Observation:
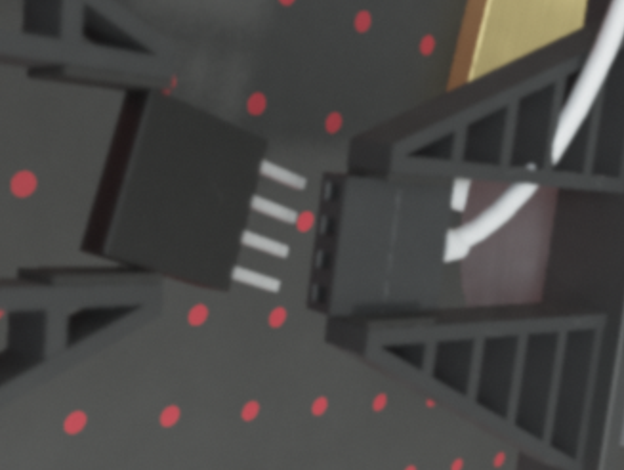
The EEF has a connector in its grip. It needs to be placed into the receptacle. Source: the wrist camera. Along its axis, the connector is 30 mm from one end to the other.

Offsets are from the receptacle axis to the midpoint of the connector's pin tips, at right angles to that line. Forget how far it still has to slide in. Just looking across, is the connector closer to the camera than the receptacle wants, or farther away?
farther away
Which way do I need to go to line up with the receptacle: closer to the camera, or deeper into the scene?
Closer to the camera.
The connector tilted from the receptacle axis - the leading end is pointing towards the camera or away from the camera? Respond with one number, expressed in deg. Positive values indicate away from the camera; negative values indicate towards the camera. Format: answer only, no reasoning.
3
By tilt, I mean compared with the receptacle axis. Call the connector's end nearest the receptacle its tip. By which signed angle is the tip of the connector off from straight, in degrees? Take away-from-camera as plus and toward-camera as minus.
+3°
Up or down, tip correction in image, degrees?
Up 15°
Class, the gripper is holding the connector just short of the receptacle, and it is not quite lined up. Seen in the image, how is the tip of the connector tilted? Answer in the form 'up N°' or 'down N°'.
down 15°
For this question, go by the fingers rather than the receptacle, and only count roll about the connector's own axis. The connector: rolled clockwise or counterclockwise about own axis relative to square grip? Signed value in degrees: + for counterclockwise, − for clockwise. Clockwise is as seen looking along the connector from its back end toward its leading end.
0
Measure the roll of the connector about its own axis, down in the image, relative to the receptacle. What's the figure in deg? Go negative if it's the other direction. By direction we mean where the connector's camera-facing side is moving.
-6
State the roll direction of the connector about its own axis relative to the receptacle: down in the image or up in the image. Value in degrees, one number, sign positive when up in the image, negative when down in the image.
6
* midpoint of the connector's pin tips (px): (288, 234)
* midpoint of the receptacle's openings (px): (326, 243)
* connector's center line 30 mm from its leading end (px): (115, 169)
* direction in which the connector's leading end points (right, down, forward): [0.64, 0.28, 0.72]
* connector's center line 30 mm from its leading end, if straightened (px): (100, 230)
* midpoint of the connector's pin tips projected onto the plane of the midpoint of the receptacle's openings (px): (314, 235)
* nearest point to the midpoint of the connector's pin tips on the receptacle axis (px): (299, 243)
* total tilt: 15°
